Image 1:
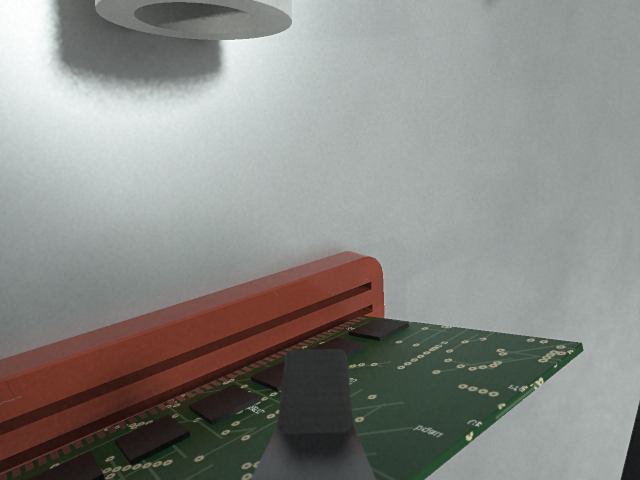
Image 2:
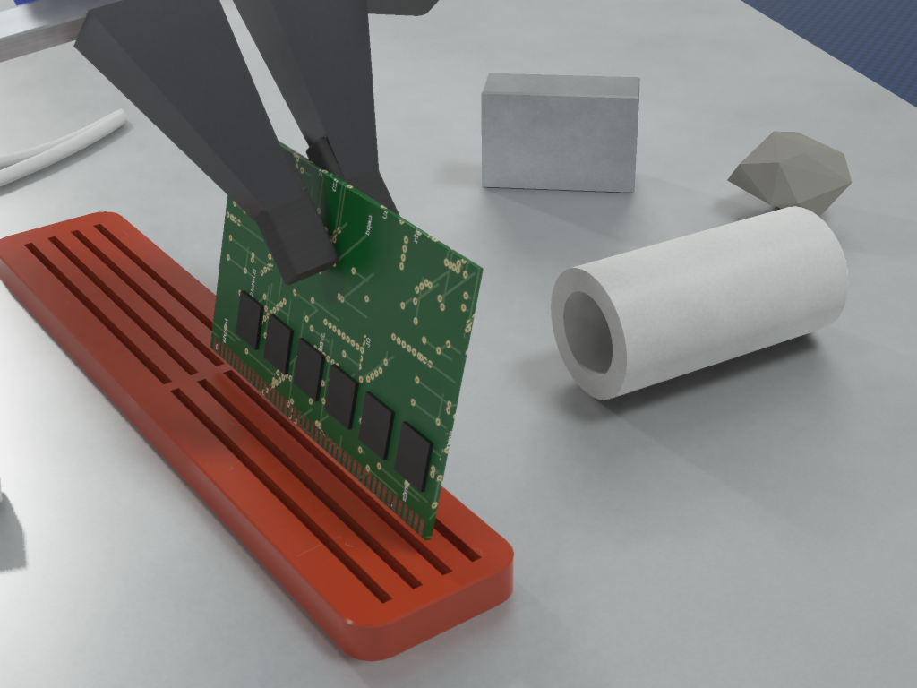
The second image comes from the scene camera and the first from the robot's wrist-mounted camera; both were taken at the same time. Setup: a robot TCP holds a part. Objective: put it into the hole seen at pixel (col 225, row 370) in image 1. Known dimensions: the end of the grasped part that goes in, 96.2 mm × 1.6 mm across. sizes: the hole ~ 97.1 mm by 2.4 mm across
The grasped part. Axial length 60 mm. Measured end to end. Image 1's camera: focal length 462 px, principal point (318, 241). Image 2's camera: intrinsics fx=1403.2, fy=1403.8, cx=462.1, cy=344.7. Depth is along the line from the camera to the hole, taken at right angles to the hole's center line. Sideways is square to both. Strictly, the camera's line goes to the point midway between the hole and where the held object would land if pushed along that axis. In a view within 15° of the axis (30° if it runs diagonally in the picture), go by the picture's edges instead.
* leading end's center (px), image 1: (203, 388)
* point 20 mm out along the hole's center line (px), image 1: (270, 408)
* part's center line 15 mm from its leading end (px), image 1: (232, 404)
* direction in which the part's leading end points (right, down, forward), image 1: [-0.58, 0.05, 0.81]
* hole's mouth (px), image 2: (325, 461)
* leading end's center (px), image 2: (309, 433)
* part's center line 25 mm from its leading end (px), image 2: (323, 334)
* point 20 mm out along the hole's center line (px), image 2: (319, 386)
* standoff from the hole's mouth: 4 mm
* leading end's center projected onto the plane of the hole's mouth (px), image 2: (310, 446)
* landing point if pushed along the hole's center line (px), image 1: (197, 382)
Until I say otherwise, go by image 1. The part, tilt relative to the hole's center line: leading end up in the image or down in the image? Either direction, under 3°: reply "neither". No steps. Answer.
down
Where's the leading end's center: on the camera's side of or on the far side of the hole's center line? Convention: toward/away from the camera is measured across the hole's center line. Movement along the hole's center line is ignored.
camera's side
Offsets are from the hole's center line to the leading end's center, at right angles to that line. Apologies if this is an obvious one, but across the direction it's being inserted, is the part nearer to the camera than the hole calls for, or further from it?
nearer
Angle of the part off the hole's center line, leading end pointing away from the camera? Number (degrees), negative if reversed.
+11
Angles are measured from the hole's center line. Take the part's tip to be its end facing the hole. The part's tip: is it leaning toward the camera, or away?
away
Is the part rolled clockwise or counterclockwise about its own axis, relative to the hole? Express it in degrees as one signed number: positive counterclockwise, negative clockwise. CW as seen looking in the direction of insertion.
0
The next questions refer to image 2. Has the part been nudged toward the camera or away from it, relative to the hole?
Away from it
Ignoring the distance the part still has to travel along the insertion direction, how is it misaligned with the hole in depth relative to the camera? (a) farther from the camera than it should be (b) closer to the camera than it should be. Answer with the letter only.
a
